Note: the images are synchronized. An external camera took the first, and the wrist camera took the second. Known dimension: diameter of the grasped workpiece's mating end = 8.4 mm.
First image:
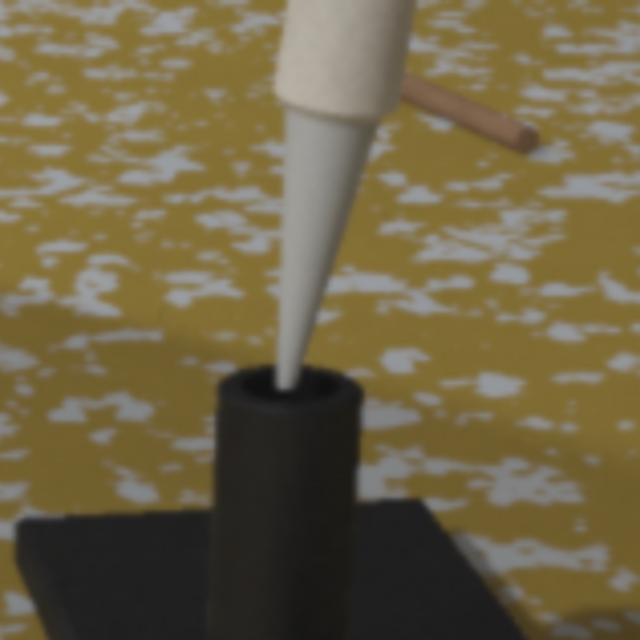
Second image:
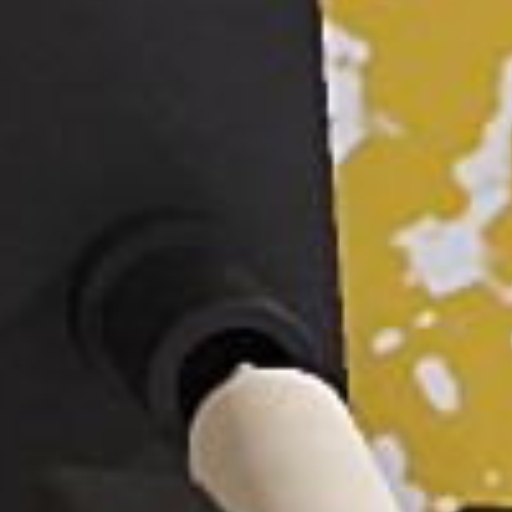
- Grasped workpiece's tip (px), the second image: (244, 375)
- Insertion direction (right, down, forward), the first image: [0.00, 0.88, 0.48]
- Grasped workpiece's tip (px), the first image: (285, 386)

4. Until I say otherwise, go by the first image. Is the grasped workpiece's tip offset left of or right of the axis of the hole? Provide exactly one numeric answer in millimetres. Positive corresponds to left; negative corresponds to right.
+0.4
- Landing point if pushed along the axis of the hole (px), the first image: (285, 388)

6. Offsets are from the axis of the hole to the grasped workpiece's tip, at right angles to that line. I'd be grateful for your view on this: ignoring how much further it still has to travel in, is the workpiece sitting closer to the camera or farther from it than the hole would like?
closer

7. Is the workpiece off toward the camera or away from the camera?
toward the camera
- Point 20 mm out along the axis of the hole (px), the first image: (302, 169)
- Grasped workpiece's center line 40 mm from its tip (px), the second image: (287, 491)
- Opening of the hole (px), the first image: (290, 385)
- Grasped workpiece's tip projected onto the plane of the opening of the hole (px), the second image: (243, 374)

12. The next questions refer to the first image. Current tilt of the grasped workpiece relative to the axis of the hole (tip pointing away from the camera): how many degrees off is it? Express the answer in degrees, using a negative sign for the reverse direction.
0

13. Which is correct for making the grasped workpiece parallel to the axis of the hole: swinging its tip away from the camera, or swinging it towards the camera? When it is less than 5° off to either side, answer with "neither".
neither

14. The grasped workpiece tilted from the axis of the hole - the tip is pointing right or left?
Left

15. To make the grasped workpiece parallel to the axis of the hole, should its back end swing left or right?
Left
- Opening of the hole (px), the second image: (236, 385)
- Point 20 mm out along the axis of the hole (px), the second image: (287, 445)
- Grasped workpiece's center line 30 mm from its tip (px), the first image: (342, 58)
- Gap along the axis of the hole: 0.2 mm
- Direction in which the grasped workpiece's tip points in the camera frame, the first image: [-0.11, 0.86, 0.50]

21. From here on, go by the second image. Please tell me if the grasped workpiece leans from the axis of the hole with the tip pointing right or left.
Right

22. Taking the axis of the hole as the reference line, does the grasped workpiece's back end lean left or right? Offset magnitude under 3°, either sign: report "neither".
Left
